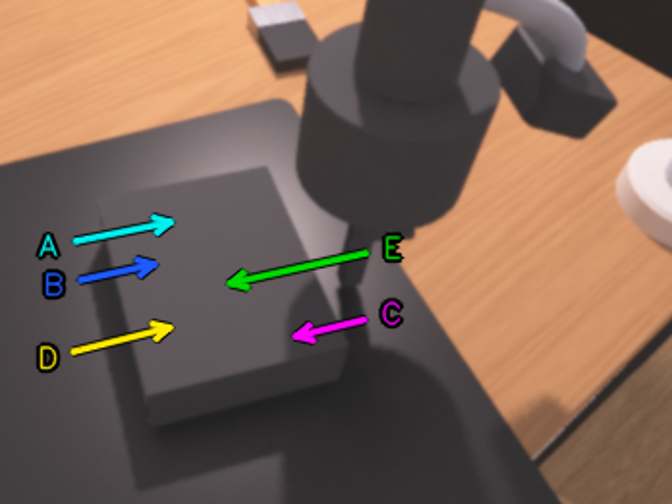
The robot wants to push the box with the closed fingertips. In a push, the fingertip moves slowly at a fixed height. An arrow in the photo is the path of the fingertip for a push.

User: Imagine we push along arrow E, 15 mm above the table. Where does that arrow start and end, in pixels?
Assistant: From (366, 253) to (230, 283)

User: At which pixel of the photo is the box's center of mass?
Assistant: (213, 286)

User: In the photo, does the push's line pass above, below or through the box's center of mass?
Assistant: Through it

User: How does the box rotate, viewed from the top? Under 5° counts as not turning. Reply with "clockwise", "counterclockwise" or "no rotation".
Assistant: no rotation
